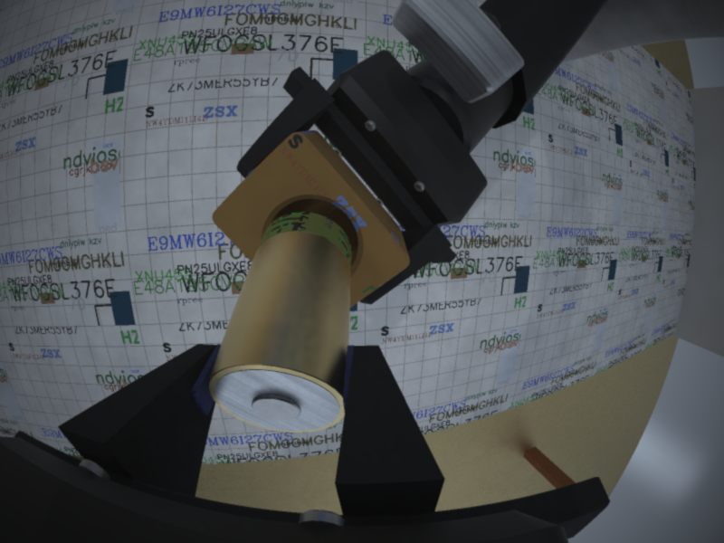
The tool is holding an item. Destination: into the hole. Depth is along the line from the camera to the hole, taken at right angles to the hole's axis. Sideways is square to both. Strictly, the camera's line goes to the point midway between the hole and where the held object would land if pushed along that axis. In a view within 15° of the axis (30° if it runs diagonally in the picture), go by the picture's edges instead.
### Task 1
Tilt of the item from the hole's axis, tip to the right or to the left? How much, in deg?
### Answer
left, 7 deg
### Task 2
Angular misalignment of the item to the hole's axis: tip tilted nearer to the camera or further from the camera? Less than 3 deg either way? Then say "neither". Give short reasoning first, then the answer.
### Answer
Tip at (305, 251)
50 mm back along its center line: (282, 367)
If it were straight, that would be at (270, 333)
The difference has a component of 30.3 px further from the camera
At about 3.04 px/mm, that's 30.3 / 3.04 = 10.0 mm
Its back end leans asin(10.0 / 50) = 12° that way, so its tip points nearer to the camera
So: nearer
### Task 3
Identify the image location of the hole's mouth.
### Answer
(311, 245)
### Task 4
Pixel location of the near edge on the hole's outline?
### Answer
(330, 204)
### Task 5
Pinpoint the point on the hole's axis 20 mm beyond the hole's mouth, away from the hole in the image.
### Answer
(301, 268)
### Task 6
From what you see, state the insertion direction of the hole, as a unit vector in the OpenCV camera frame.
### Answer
[0.02, -0.43, 0.90]
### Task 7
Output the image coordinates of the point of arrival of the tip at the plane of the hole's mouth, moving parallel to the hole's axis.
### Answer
(308, 245)
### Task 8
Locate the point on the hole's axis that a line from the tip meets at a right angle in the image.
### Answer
(308, 251)
